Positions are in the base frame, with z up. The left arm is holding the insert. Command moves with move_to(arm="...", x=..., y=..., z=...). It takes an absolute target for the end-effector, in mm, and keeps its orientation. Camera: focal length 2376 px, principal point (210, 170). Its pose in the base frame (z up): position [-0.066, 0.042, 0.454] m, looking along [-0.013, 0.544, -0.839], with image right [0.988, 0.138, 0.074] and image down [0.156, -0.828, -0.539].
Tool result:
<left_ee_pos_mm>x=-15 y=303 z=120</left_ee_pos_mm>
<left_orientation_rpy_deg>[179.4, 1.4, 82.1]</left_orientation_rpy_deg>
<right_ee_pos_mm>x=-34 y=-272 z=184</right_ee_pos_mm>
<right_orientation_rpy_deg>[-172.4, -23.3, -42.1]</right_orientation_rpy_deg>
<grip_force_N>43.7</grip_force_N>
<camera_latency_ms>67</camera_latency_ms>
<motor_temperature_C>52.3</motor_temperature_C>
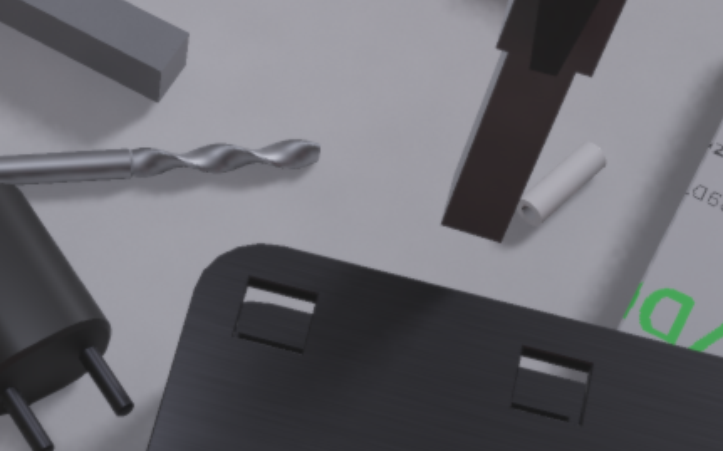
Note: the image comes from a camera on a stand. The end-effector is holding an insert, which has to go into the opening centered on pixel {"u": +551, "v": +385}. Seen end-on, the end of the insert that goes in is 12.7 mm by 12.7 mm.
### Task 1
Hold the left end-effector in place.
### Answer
move_to(arm="left", x=-15, y=303, z=120)

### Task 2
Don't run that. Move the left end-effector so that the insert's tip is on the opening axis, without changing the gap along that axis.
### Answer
move_to(arm="left", x=3, y=267, z=120)

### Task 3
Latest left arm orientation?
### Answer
[179.4, 1.4, 82.1]
